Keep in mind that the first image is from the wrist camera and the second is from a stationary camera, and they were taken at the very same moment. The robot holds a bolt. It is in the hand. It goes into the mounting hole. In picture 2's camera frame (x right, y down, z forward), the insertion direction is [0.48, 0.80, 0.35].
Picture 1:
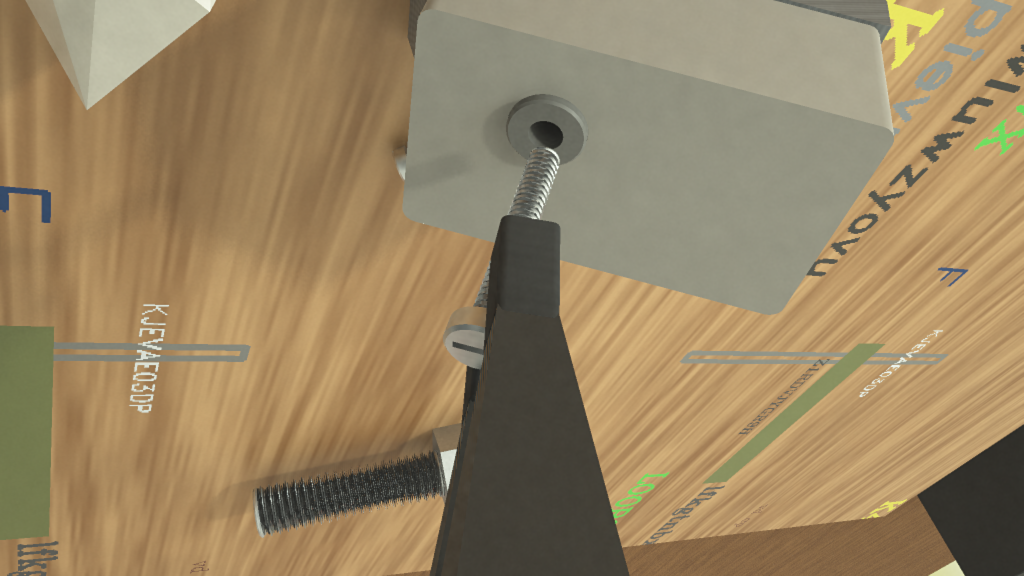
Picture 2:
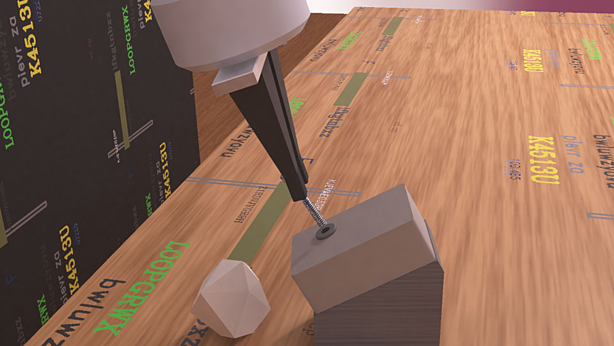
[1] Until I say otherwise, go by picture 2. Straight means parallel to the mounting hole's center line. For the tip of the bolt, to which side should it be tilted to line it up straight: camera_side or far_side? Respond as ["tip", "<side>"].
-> ["tip", "camera_side"]

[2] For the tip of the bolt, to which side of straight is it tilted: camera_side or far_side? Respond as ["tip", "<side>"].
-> ["tip", "far_side"]

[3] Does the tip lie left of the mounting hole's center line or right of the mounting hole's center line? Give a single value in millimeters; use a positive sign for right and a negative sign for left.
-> +1

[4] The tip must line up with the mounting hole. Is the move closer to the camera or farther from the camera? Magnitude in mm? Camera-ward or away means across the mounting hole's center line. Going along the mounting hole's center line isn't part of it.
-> 1 mm farther
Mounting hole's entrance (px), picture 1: [545, 135]
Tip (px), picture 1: [545, 157]
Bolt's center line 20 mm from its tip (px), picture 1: [512, 250]
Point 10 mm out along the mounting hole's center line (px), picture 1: [533, 176]
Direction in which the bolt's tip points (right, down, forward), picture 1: [0.26, -0.75, 0.61]
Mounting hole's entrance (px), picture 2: [325, 230]
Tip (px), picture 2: [323, 224]
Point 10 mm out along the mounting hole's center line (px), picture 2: [316, 216]
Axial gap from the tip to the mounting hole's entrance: 4 mm
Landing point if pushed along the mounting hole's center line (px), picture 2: [326, 230]
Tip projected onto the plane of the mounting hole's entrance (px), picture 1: [549, 141]

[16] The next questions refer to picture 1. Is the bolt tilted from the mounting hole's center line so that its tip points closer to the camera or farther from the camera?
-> Closer

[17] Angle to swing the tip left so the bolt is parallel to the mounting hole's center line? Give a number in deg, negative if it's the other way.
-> +3

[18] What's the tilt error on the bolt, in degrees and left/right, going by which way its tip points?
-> 3° right

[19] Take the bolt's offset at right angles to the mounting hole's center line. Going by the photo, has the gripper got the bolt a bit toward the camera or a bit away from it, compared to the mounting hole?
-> A bit away from the camera, 1 mm.

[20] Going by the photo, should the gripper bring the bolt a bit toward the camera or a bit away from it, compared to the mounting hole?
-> A bit toward the camera, 1 mm.
